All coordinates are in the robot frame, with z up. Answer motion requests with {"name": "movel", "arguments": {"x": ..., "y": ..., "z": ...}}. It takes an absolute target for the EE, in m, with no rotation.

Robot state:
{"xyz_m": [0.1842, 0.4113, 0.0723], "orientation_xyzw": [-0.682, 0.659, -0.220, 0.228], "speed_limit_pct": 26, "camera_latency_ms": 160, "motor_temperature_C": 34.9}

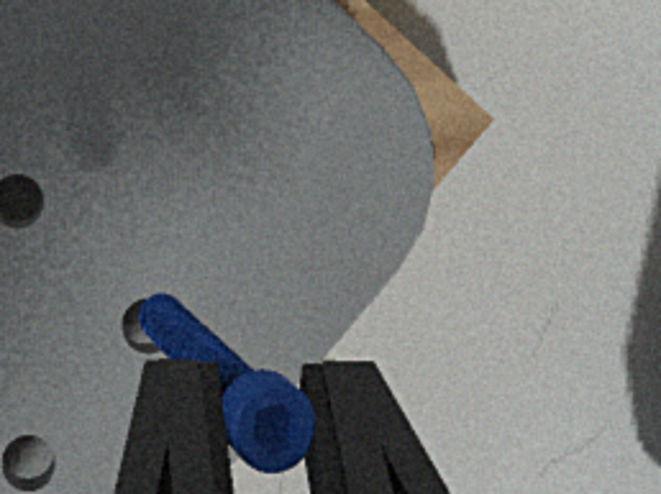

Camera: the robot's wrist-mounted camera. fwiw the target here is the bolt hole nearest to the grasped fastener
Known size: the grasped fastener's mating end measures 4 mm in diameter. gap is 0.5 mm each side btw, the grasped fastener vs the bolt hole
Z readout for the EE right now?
0.0723 m
